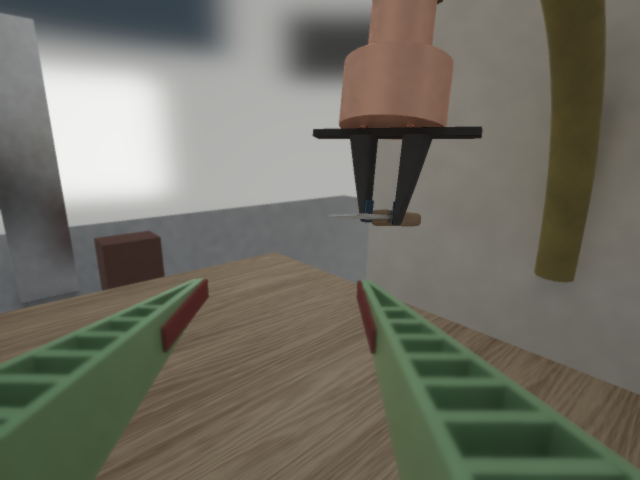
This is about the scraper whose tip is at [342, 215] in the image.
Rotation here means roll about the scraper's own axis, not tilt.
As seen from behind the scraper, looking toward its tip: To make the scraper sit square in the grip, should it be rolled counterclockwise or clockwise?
Counterclockwise

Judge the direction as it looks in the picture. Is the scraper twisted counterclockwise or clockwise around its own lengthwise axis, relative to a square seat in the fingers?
Counterclockwise

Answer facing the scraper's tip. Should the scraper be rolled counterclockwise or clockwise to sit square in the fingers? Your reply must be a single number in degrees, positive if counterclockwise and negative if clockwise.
-7

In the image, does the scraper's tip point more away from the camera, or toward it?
Toward
